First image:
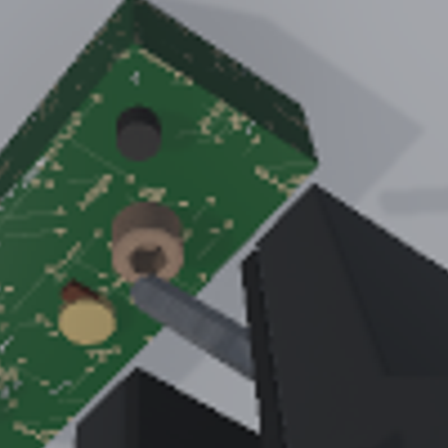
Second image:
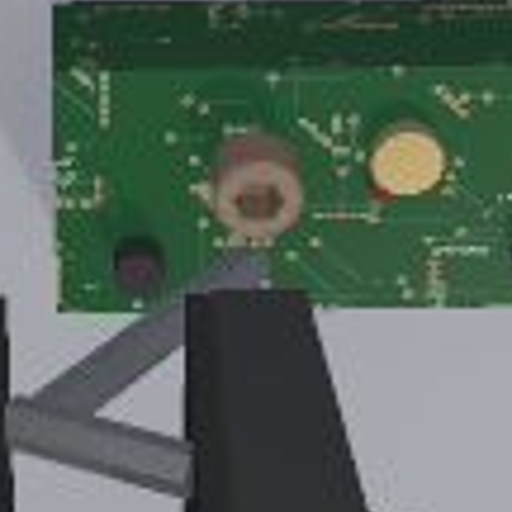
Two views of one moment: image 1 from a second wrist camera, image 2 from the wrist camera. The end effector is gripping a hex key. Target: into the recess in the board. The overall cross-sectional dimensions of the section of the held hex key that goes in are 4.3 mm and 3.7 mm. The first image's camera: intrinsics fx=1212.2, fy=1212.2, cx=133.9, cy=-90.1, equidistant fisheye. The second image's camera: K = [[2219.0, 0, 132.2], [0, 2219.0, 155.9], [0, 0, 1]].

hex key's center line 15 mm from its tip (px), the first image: (213, 332)
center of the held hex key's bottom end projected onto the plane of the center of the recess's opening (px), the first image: (144, 246)
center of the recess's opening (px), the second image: (258, 201)
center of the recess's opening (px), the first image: (147, 259)
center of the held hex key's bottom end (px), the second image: (251, 263)

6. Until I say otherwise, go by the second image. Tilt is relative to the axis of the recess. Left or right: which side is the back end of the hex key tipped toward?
Left

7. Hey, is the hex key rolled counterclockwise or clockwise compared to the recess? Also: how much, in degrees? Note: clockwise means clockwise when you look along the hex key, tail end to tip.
Hard to tell from this view: probably between 4° clockwise and 26° counterclockwise. A closer look or another angle would help.

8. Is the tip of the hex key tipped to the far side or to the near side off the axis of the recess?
far side

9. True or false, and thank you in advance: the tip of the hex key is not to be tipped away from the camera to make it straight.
True
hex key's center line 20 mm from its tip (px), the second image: (152, 337)
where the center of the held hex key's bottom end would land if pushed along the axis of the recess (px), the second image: (245, 215)

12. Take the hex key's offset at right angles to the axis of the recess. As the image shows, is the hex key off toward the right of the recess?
No

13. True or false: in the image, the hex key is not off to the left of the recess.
False
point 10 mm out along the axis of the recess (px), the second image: (266, 258)
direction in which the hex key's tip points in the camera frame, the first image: [-0.45, -0.02, 0.89]
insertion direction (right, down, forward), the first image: [-0.01, -0.33, 0.94]
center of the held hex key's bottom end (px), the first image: (145, 290)
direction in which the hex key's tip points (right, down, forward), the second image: [0.47, -0.28, 0.84]

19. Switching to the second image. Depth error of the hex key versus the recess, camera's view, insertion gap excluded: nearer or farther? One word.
farther

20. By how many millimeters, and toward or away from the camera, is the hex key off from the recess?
1.3 mm away from the camera.

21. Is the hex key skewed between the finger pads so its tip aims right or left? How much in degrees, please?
29° right
